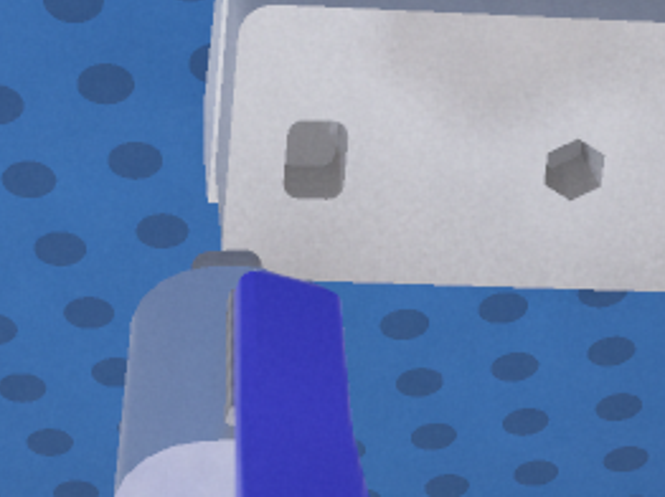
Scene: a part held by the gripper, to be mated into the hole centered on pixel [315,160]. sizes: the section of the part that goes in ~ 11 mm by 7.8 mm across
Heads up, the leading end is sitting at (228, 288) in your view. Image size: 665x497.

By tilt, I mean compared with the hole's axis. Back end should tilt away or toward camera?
toward
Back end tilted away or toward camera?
away
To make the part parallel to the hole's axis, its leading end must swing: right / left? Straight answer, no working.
Left
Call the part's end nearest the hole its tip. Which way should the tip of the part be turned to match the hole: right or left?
Left
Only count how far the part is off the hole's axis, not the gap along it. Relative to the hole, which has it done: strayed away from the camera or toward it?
toward
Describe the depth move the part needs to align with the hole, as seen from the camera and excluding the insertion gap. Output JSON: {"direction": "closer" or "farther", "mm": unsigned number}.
{"direction": "farther", "mm": 4}
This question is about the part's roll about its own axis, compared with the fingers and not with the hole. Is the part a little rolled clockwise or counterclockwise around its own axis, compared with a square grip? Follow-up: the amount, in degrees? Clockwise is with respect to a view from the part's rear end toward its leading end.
21 degrees counterclockwise
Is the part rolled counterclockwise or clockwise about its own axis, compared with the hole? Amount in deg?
7 degrees counterclockwise
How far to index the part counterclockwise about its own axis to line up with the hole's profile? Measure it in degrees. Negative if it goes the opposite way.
-7
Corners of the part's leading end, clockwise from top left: (192, 251), (259, 248), (264, 324), (198, 327)
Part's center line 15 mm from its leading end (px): (227, 390)
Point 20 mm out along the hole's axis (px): (334, 236)
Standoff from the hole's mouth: 34 mm
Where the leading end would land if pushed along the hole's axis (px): (215, 149)
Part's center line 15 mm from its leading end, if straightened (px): (236, 371)
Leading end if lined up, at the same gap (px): (349, 300)
